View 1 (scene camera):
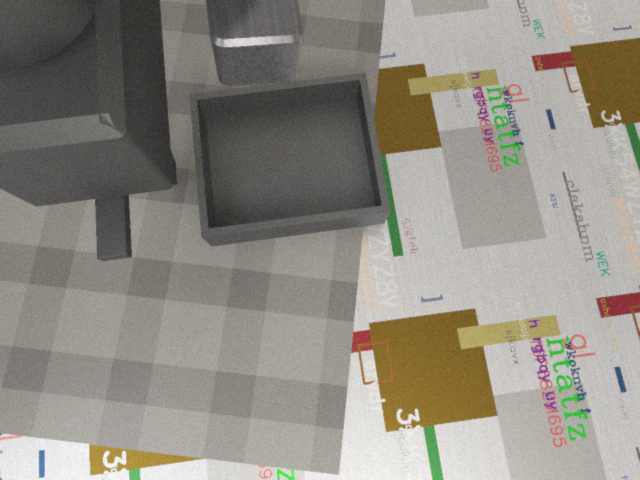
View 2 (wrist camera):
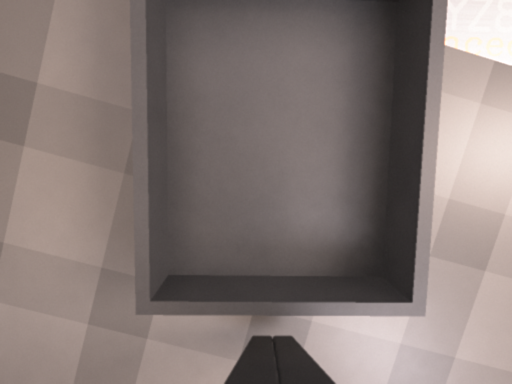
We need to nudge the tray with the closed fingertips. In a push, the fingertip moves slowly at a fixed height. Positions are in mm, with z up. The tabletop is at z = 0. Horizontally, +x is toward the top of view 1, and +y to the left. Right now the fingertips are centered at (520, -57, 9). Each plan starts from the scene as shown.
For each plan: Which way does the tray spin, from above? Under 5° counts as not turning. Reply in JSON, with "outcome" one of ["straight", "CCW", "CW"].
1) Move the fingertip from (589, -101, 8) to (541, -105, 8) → {"outcome": "CCW"}
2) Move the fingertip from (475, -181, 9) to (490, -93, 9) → {"outcome": "CW"}
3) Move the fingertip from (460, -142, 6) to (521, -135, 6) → {"outcome": "CCW"}
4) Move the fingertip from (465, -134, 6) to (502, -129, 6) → {"outcome": "straight"}
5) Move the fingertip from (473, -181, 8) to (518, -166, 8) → {"outcome": "CCW"}
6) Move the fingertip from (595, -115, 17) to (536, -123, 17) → {"outcome": "straight"}
